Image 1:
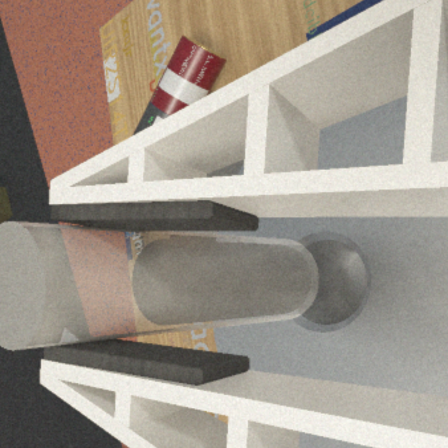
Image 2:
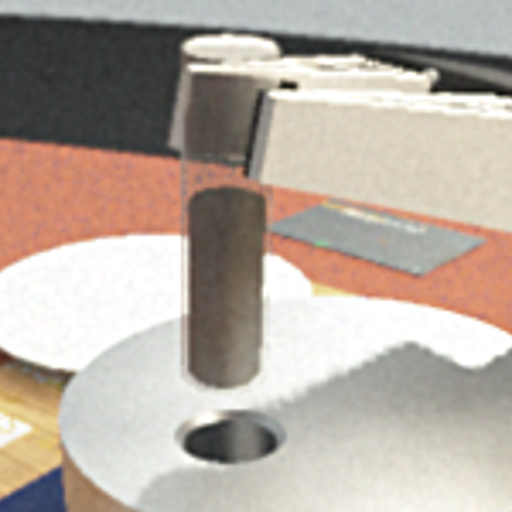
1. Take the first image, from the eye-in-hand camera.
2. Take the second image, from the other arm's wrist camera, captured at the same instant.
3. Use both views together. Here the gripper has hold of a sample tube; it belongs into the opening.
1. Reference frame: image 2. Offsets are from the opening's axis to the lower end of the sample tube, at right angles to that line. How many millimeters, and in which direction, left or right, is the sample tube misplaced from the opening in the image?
0.9 mm, left
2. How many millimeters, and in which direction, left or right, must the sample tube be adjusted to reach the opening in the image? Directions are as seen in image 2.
0.9 mm, right
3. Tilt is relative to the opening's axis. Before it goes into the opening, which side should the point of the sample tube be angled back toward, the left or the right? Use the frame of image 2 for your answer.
It should be angled back toward the right.
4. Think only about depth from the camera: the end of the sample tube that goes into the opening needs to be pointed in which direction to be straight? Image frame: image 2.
Toward the camera
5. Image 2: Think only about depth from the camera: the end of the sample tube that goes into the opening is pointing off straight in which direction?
Away from the camera
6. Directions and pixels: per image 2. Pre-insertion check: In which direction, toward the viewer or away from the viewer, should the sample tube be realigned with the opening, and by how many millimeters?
Away from the viewer, 0.6 mm
